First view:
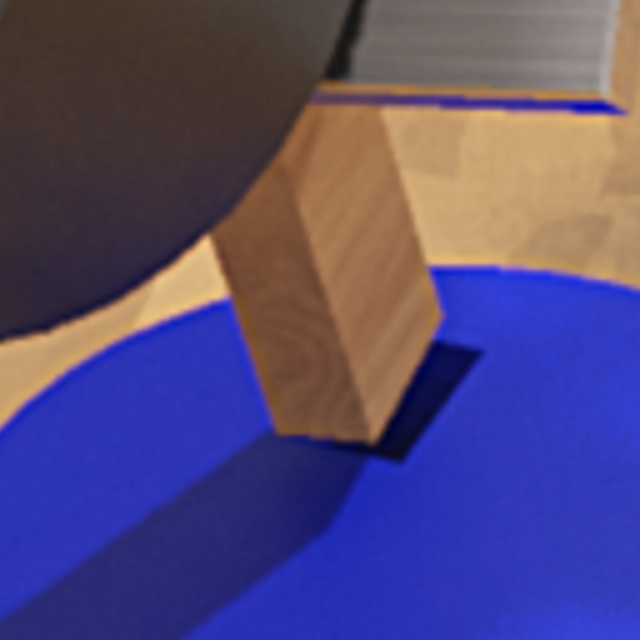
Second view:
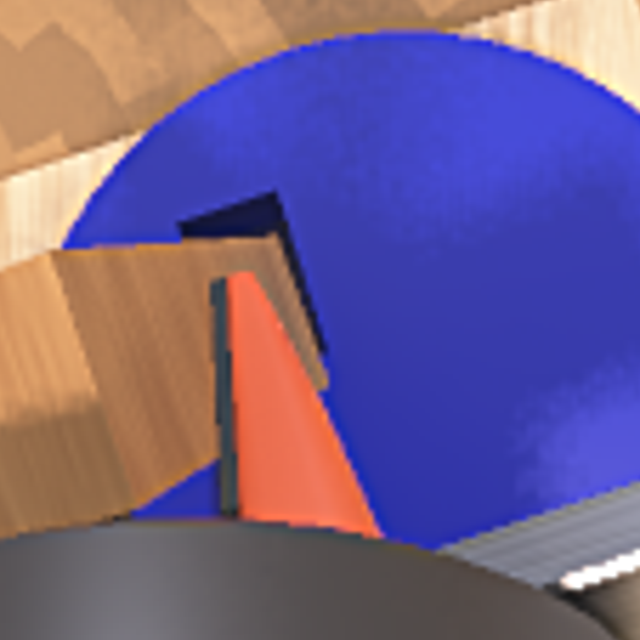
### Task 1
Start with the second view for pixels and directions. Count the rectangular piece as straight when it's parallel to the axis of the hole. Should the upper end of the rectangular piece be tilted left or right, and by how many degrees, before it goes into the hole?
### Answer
Right, 6 degrees
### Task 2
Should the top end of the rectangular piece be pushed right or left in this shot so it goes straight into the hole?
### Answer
Right.
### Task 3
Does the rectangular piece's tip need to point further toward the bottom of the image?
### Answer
Yes
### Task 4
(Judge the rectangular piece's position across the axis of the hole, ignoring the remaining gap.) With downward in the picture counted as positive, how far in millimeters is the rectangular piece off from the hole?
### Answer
+5.3 mm
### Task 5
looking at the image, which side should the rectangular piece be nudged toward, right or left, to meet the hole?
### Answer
left
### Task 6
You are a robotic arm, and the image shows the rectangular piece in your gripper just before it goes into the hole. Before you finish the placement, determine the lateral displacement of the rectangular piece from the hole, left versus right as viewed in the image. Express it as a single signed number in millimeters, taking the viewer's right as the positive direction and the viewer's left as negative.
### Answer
+1.8 mm
